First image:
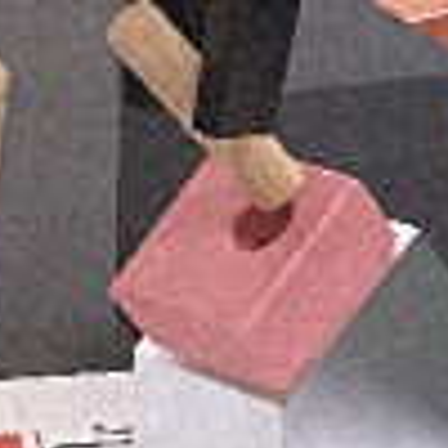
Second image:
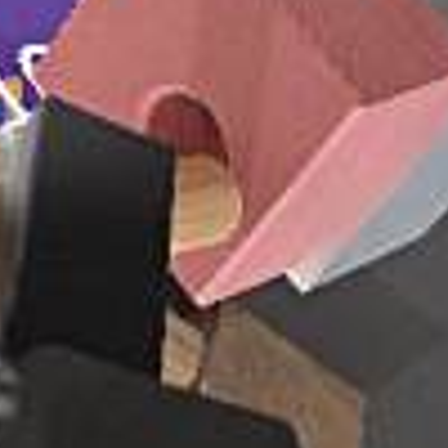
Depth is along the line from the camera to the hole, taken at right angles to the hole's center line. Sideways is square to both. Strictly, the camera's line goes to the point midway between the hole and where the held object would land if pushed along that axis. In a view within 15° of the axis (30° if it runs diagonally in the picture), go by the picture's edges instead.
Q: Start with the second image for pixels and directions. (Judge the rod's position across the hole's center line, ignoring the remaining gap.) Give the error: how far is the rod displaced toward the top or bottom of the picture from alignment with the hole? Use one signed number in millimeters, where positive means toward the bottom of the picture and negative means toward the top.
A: +5.6 mm
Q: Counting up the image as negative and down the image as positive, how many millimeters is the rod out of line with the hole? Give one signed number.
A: +5.6 mm
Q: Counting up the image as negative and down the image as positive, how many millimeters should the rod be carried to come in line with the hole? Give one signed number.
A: -5.6 mm
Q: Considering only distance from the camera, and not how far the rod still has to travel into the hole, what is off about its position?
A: It is too close to the camera
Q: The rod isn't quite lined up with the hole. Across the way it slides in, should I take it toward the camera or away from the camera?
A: away
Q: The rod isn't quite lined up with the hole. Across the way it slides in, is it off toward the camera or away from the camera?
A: toward
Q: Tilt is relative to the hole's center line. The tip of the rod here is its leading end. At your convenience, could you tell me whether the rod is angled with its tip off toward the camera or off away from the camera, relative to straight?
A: Away
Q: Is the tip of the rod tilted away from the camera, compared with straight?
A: Yes
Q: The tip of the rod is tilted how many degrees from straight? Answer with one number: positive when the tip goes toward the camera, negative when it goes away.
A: -10°
